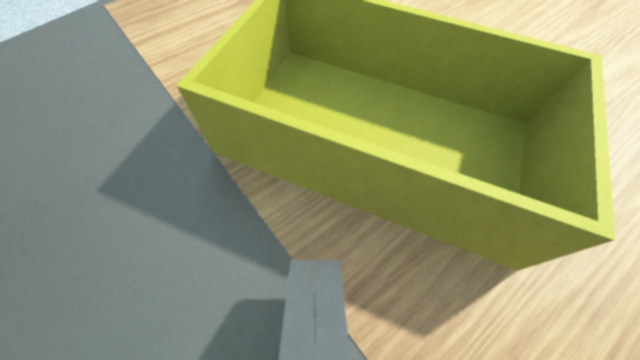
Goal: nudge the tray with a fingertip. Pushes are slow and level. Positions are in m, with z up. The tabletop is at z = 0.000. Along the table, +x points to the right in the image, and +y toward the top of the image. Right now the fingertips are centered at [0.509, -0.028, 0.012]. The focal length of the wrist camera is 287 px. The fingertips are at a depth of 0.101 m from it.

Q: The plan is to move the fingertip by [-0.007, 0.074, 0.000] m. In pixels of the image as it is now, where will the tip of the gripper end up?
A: [300, 115]

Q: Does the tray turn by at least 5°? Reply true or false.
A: true
